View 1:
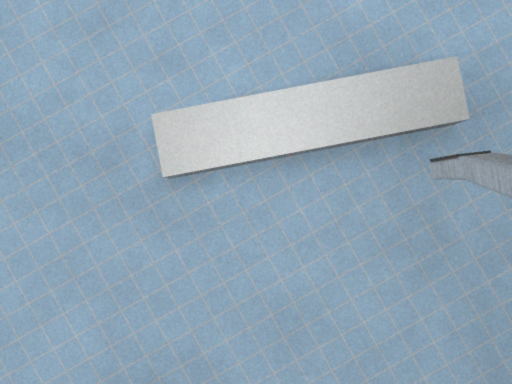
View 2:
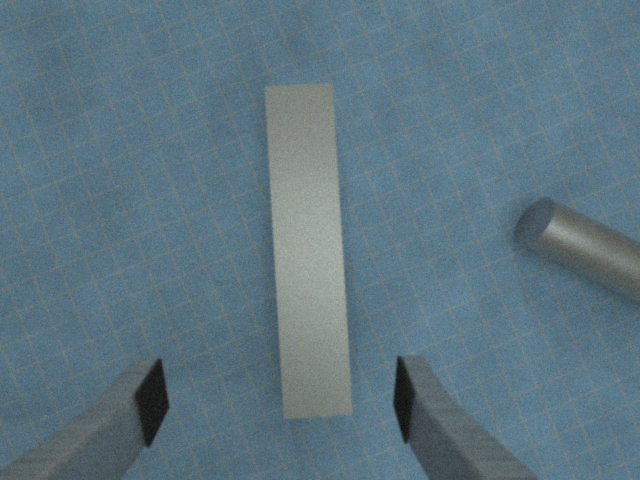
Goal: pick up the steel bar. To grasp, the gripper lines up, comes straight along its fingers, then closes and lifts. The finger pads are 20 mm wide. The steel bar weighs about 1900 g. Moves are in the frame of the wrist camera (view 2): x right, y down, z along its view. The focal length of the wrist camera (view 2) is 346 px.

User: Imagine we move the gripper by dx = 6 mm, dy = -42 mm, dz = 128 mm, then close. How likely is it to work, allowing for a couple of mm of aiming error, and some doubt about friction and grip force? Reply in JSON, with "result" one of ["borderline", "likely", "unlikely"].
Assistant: {"result": "borderline"}

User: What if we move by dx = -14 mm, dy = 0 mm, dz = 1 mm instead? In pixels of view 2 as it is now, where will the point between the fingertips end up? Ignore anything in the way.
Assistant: (238, 380)

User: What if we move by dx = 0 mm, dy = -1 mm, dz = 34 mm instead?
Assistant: (290, 345)
